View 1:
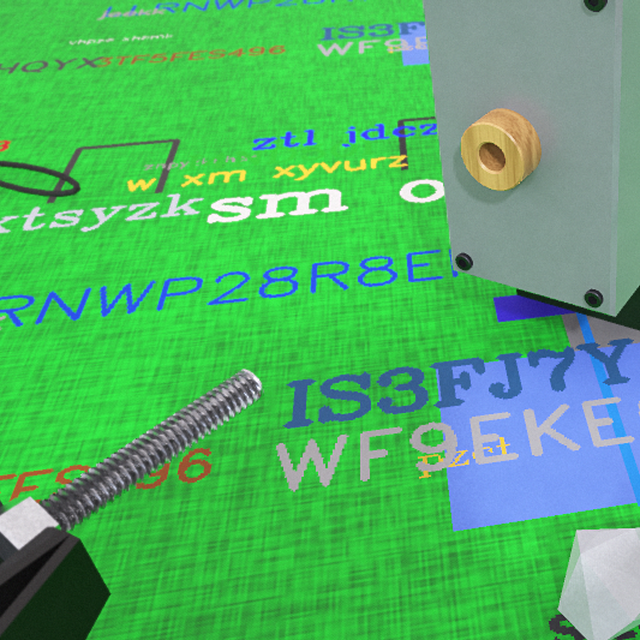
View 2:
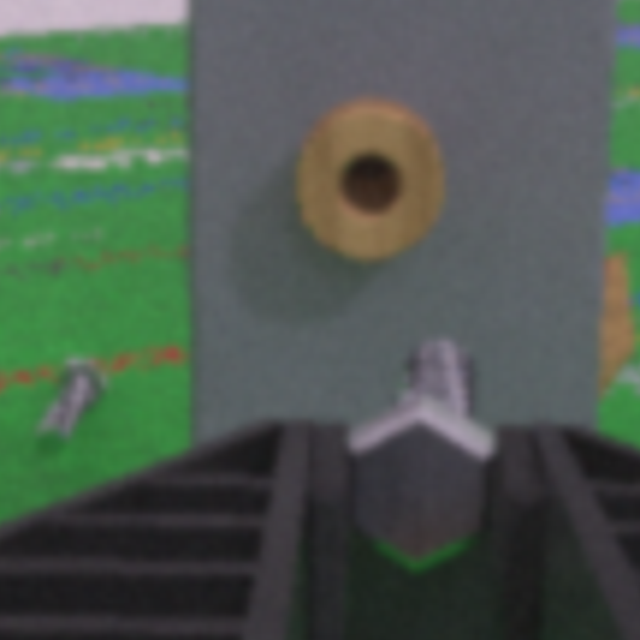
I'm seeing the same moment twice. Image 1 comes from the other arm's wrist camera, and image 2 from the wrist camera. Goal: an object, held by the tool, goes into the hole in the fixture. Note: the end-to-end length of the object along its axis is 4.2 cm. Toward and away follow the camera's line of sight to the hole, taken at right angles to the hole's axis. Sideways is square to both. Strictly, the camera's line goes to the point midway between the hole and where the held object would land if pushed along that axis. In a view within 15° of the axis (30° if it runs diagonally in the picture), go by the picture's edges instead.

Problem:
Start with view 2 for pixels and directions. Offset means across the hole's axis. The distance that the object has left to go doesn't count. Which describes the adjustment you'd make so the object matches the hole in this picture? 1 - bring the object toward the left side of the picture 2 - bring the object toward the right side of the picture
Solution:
1

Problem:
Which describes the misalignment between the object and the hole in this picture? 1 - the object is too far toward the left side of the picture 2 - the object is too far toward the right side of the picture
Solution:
2

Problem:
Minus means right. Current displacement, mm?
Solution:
-6 mm

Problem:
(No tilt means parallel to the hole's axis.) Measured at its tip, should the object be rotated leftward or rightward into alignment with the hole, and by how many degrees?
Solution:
Leftward, 3.7°

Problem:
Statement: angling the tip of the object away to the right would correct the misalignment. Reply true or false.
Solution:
false

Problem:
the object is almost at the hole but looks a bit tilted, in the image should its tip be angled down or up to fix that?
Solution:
its tip should be angled up.

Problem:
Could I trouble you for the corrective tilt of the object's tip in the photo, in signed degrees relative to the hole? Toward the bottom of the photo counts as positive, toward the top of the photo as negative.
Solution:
-4.1°

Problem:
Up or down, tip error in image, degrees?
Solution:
Down 4.1°
